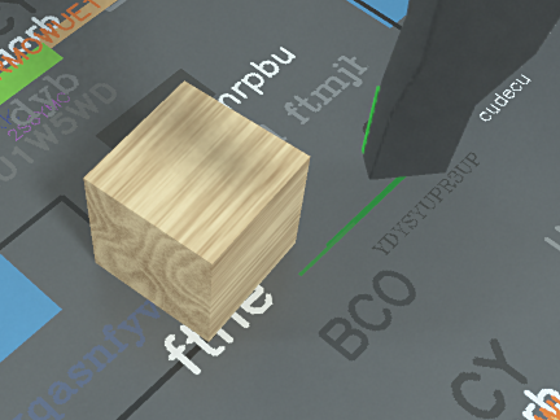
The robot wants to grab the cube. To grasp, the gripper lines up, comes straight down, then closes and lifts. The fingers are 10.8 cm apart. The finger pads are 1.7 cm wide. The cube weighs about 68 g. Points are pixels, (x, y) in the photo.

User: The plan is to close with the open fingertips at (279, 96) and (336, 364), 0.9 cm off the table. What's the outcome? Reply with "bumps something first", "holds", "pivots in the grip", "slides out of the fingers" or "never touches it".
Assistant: slides out of the fingers
